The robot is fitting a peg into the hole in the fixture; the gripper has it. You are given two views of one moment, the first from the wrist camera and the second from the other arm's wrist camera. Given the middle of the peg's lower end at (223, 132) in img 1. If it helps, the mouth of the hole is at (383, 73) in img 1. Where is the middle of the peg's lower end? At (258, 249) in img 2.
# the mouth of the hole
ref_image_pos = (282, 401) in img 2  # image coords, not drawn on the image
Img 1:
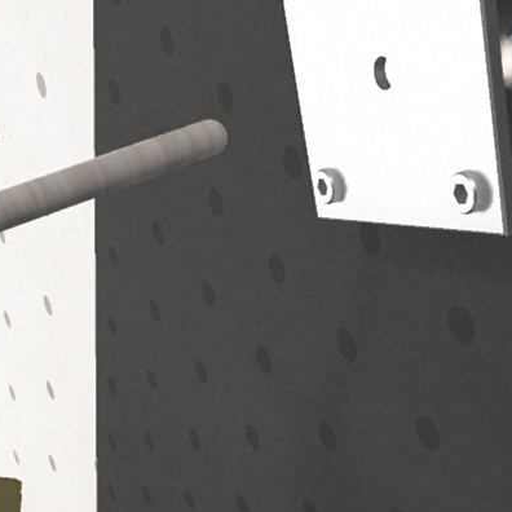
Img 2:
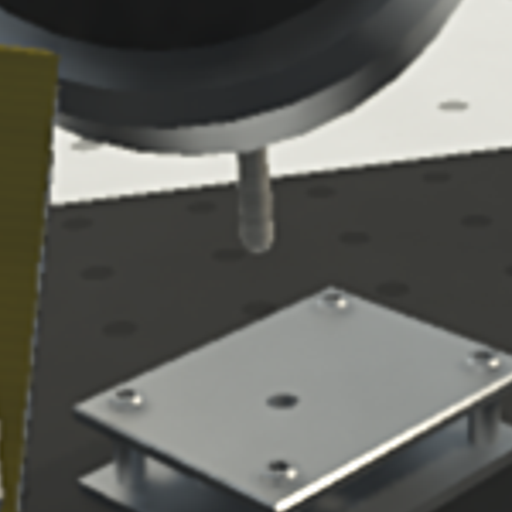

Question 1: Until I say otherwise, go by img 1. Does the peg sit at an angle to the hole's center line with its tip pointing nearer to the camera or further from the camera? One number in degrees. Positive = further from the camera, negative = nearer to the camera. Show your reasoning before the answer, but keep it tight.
Tip at (223, 132)
20 mm back along its center line: (84, 181)
If it were straight, that would be at (75, 167)
The difference has a component of 3.7 px nearer to the camera
At about 2.9 px/mm, that's 3.7 / 2.9 = 1.3 mm
Its tail end leans asin(1.3 / 20) = 4° that way, so its tip points further from the camera
Answer: 4
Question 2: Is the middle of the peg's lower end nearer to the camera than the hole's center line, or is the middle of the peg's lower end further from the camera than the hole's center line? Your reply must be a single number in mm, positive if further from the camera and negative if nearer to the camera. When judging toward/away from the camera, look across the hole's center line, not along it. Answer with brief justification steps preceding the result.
Img 1: tip at (223, 132), hole at (383, 73)
Img 2: tip at (258, 249), hole at (282, 401)
Let g be the gap along the axis, d the offset away from img 1's camera, and s the offset downward in img 1
s ≈ 2.8 mm
In img 1 it looks 20.5 mm out along the axis: 0.81 g + 0.59 d - 0.01 s = 20.5
In img 2 it looks -2.5 mm across the axis (right is positive): -0.74 d - 0.67 s = -2.5
Solving: g = 24.7 mm, d = 0.8 mm
Answer: 0.8
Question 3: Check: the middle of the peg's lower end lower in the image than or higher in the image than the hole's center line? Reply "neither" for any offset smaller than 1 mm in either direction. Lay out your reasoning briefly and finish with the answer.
Tip at (223, 132), hole at (383, 73)
Gap along the axis ≈ 24.8 mm
Pushed straight in, it lands at (383, 95)
Its miss has a component of 21.8 px toward the bottom of the picture
Scale that way ≈ 7.71 px/mm
Offset = 21.8 / 7.71 = 2.8 mm
Answer: lower
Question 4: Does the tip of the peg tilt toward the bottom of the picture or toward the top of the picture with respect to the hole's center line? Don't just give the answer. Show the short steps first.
Tip at (223, 132)
20 mm back along its center line: (84, 181)
If it were straight, that would be at (75, 167)
The difference has a component of 16.0 px toward the bottom of the picture
At about 8.77 px/mm, that's 16.0 / 8.77 = 1.8 mm
Its tail end leans asin(1.8 / 20) = 5° that way, so its tip points toward the top of the picture
Answer: up
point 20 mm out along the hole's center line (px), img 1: (254, 101)
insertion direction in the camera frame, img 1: [0.86, -0.30, 0.41]
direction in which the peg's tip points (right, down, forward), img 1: [0.81, -0.39, 0.44]
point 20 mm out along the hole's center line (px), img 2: (277, 275)
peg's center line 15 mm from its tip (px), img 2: (252, 154)
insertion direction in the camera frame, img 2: [0.01, 0.93, 0.36]
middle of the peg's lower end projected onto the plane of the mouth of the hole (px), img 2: (265, 407)
